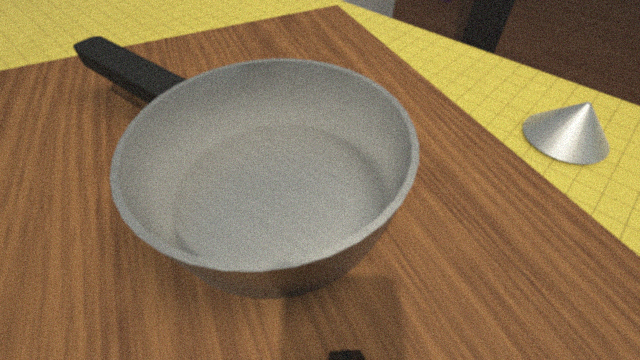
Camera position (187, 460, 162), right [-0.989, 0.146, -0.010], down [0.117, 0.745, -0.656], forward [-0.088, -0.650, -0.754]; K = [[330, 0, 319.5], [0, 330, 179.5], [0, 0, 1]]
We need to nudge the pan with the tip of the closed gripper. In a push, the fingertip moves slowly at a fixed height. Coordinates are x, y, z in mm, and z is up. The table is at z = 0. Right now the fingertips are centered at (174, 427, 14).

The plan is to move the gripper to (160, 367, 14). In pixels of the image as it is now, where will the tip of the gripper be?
(347, 227)

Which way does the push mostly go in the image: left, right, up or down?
up

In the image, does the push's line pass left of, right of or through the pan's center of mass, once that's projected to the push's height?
Right of it

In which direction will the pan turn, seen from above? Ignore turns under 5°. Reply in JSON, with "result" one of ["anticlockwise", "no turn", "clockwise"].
{"result": "anticlockwise"}
